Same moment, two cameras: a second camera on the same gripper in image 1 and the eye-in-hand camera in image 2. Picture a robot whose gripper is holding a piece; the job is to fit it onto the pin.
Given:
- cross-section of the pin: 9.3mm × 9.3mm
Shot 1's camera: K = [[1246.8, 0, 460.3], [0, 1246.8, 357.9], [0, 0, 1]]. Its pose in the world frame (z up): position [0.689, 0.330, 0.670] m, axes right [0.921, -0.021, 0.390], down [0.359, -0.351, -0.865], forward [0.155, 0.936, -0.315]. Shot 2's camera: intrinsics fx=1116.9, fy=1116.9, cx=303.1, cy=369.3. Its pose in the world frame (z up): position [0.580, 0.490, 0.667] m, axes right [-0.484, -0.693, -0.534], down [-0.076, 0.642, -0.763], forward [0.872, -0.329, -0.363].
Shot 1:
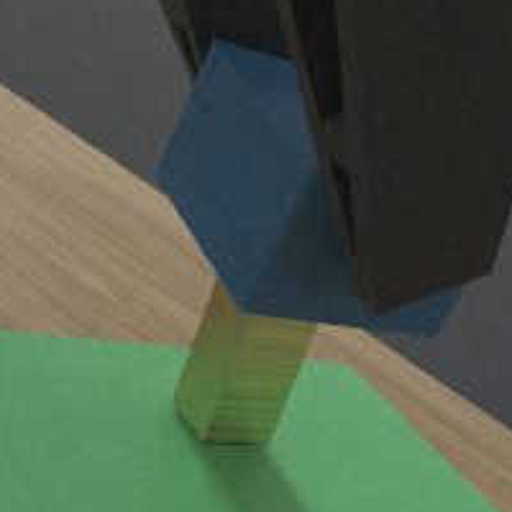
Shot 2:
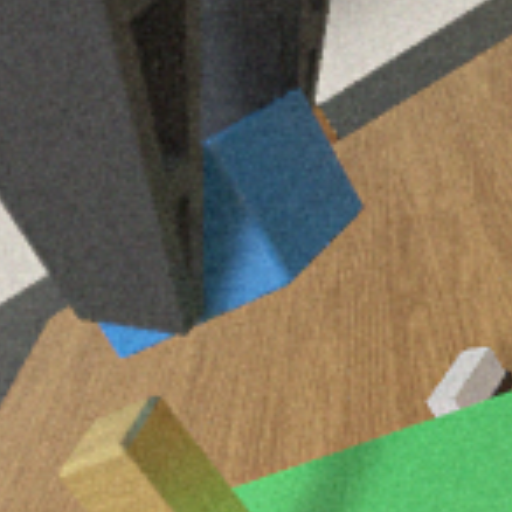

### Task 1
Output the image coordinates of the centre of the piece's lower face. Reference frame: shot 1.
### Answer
(295,257)

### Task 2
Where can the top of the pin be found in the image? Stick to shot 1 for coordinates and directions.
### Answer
(300,215)

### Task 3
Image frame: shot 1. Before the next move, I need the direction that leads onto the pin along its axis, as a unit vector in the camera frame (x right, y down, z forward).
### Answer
[-0.39, 0.87, 0.32]

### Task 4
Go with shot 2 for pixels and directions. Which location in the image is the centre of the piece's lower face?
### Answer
(246,282)

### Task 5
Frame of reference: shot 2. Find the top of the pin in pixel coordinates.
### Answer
(106,431)

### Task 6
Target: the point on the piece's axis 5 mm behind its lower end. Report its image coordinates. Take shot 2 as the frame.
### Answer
(223,242)

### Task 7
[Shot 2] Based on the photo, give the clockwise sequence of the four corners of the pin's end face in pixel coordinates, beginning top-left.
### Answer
(95,419), (149,397), (118,444), (62,466)

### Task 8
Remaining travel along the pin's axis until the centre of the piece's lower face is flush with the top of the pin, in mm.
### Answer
2 mm

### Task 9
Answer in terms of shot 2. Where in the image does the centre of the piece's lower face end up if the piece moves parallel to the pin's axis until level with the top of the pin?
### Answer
(255,296)

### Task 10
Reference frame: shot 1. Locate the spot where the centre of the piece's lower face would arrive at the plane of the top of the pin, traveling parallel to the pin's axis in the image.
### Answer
(288,274)

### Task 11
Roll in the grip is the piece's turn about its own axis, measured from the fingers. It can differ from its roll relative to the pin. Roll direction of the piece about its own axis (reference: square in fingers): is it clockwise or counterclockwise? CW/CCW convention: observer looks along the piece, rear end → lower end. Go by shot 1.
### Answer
counterclockwise

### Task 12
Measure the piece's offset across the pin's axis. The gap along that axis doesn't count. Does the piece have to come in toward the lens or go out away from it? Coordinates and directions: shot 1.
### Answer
out

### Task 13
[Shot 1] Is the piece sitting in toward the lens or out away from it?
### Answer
in

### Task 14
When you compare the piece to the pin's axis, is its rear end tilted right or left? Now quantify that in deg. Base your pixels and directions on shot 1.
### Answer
5° right

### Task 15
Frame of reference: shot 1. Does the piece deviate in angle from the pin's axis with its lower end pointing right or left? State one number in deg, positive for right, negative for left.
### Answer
-5

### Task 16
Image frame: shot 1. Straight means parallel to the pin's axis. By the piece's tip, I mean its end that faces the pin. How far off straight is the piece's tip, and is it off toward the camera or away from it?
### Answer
7°, away from the camera

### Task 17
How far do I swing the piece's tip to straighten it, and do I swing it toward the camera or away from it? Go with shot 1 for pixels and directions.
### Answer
7°, toward the camera

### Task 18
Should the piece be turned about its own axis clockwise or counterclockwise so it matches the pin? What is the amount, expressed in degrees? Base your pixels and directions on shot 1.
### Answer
1° counterclockwise

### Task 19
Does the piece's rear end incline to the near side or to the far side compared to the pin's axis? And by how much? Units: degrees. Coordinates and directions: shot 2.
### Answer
7° to the far side

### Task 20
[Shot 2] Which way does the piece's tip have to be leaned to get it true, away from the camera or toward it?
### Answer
Away
